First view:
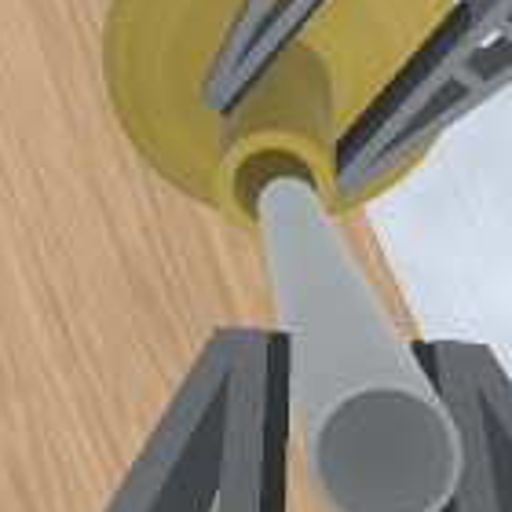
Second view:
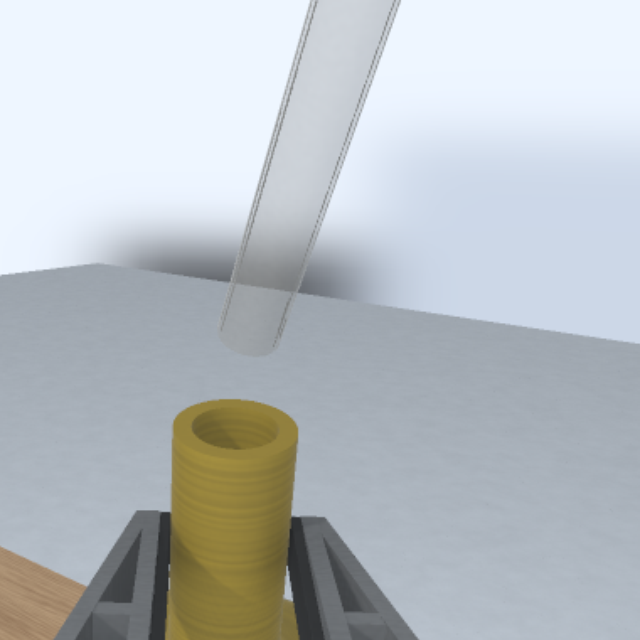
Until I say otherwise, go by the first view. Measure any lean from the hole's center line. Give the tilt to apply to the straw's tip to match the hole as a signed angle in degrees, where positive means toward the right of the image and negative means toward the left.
+2°
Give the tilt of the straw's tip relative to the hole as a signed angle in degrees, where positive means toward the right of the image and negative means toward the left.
-2°
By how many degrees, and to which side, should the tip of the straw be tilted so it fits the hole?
2° to the right
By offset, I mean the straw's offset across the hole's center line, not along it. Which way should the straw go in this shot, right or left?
It should go left.
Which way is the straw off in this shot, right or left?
It's off to the right.
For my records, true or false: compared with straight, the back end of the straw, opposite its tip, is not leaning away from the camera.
True
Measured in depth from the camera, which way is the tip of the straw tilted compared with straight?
Away from the camera
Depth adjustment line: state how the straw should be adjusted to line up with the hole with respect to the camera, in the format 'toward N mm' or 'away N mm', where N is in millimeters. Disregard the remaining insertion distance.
away 3.4 mm
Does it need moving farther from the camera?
Yes.
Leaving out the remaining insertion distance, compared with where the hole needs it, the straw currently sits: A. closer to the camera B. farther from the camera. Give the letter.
A
